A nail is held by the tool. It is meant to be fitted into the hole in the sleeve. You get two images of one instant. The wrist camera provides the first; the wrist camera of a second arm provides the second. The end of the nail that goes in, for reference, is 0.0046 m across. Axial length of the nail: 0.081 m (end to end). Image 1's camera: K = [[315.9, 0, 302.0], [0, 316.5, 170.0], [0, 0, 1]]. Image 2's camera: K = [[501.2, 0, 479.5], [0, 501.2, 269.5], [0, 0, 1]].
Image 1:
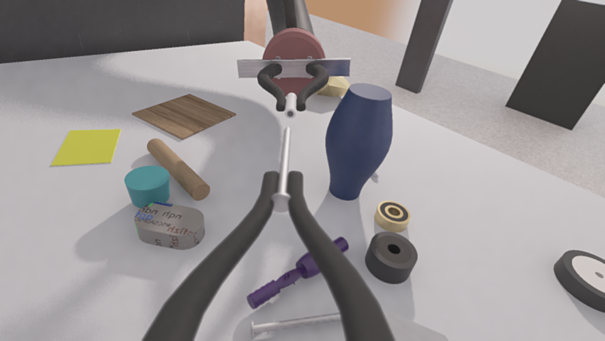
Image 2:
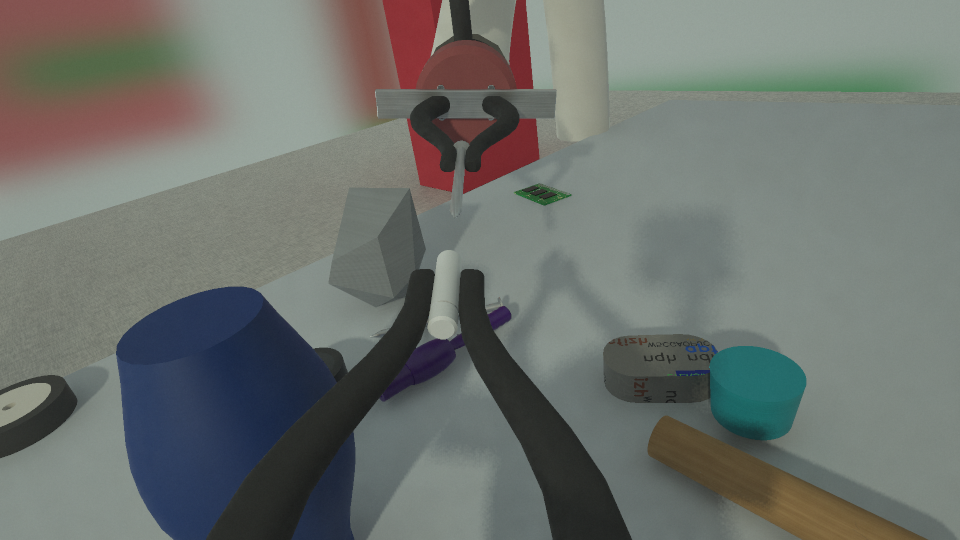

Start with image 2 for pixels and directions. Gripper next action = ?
Move the nail 2.1 mm to the far side. Then guide it straight in.
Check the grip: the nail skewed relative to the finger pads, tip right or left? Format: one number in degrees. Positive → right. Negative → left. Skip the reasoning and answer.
0
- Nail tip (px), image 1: [287, 126]
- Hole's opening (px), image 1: [290, 113]
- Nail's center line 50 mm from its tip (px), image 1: [284, 166]
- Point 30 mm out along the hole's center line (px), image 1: [288, 131]
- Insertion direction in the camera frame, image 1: [0.00, -0.52, 0.85]
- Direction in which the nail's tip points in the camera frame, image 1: [0.00, -0.53, 0.85]
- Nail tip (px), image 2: [454, 217]
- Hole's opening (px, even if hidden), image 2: [449, 260]
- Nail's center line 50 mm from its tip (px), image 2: [459, 171]
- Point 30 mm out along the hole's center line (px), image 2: [453, 220]
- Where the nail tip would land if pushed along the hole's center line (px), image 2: [451, 254]
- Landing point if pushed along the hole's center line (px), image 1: [289, 111]
